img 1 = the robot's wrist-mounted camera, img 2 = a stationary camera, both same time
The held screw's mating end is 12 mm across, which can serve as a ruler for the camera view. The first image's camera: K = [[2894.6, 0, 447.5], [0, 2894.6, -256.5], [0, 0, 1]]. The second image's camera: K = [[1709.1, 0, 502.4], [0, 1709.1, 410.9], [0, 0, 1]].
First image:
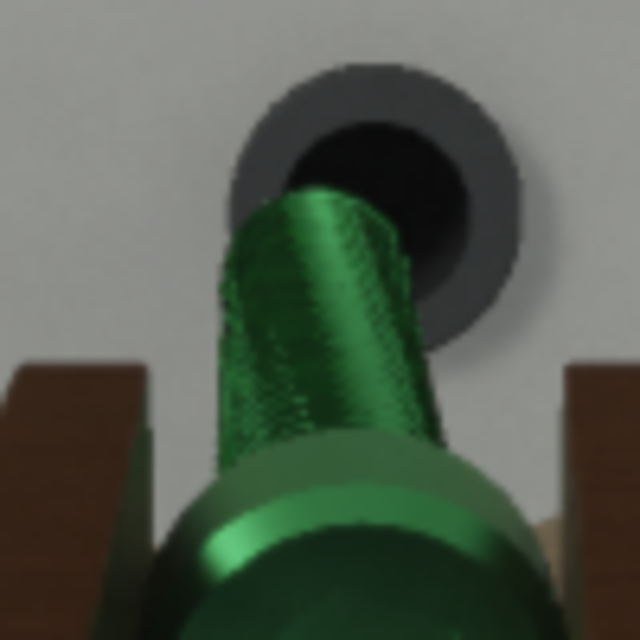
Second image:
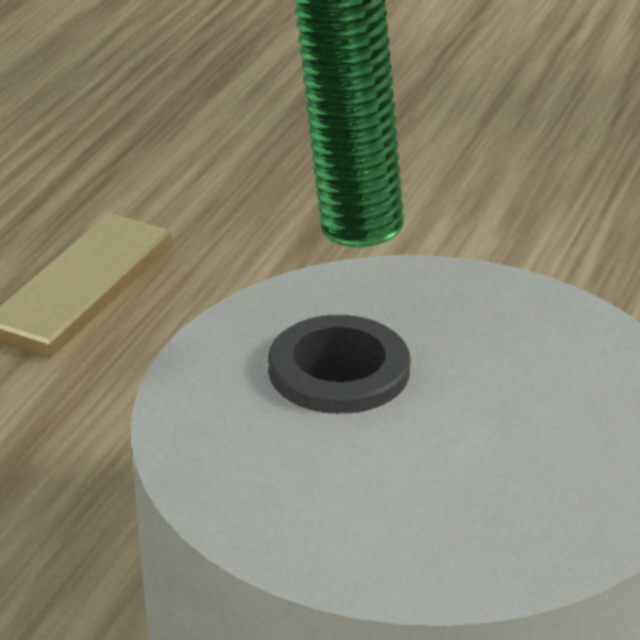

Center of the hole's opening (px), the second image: (339, 354)
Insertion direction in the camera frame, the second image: [-0.07, 0.78, 0.62]
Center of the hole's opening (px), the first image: (375, 216)
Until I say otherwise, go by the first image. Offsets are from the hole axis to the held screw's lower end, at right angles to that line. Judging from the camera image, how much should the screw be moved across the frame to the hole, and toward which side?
3 mm toward the right
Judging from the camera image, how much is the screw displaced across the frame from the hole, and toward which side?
3 mm toward the left
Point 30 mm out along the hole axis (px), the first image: (362, 318)
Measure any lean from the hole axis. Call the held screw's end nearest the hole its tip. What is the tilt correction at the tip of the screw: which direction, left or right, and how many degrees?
Right, 4°
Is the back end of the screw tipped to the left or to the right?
right
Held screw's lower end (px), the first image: (312, 278)
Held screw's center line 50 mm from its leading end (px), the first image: (345, 597)
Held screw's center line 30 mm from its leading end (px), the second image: (342, 27)
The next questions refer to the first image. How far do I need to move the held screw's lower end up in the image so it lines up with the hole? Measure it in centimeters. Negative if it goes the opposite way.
0.0
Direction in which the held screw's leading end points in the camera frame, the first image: [-0.08, -0.11, 0.99]
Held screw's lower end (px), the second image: (362, 226)
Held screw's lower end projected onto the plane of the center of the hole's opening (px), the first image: (327, 210)
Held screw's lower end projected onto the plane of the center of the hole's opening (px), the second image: (360, 348)
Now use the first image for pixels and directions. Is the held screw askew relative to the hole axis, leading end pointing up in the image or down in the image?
Up
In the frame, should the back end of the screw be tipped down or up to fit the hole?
up
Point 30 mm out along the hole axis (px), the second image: (341, 176)
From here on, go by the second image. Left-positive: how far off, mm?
-3 mm
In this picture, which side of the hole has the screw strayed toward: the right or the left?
It has strayed toward the right.
